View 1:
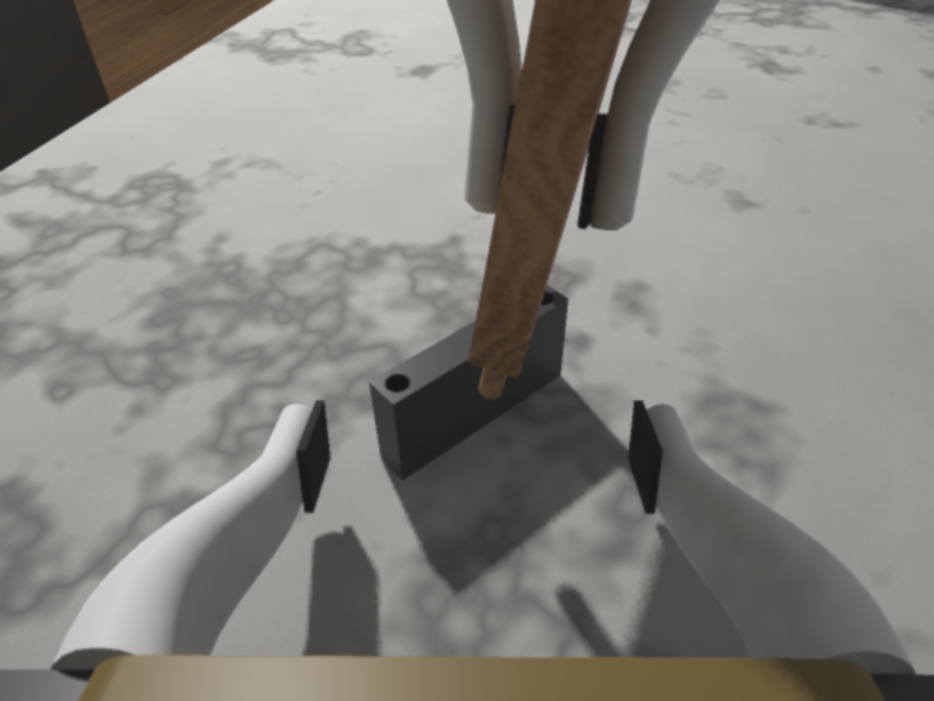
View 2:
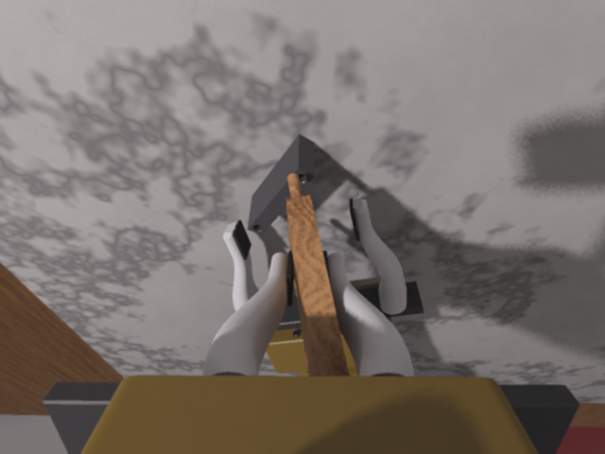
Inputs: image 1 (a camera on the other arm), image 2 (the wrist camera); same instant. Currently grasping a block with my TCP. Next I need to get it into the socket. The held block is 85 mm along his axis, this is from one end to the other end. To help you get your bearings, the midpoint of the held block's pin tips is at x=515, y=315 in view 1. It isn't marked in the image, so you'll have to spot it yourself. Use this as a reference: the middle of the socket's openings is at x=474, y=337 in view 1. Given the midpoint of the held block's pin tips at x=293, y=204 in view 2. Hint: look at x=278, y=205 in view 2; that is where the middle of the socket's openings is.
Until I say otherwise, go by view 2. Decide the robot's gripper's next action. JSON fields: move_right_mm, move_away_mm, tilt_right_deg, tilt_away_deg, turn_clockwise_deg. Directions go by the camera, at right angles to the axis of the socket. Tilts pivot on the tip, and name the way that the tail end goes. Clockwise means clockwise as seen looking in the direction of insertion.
{"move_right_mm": -7.5, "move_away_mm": 5.5, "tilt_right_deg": -10, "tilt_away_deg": -8, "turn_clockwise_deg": 34}

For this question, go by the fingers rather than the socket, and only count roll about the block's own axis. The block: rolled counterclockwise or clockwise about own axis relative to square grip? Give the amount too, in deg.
Clockwise, 1°
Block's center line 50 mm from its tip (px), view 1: x=564, y=122
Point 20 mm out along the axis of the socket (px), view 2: x=275, y=237
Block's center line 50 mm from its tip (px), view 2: x=312, y=307
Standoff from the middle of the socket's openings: 4 mm
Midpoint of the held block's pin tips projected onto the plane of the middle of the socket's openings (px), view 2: x=294, y=198
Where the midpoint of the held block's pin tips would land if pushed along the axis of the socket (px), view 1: x=515, y=329

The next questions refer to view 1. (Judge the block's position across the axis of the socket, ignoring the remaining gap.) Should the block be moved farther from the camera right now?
No

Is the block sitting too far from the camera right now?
Yes
